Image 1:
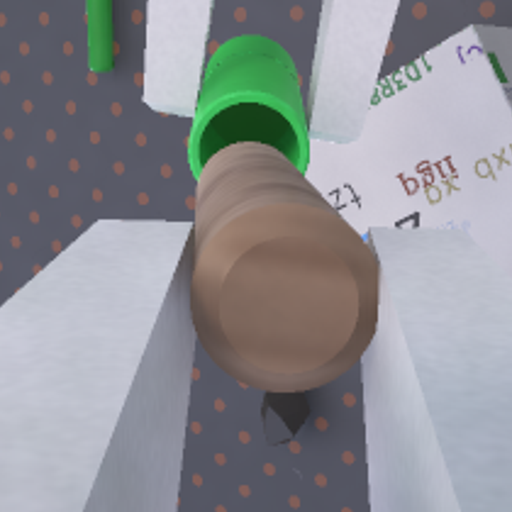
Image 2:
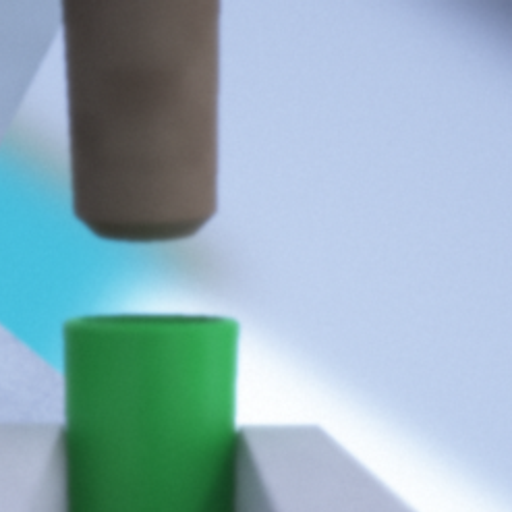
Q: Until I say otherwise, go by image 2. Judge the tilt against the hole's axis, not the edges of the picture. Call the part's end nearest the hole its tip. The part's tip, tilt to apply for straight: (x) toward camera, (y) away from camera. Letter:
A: x
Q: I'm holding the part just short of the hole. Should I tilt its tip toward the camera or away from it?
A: Toward the camera.
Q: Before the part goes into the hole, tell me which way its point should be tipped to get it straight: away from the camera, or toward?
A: Toward
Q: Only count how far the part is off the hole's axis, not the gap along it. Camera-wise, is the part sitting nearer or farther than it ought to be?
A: farther
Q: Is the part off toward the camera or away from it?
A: away
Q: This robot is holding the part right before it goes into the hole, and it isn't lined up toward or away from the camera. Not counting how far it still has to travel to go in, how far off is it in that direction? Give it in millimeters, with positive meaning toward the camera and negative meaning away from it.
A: -2.9 mm
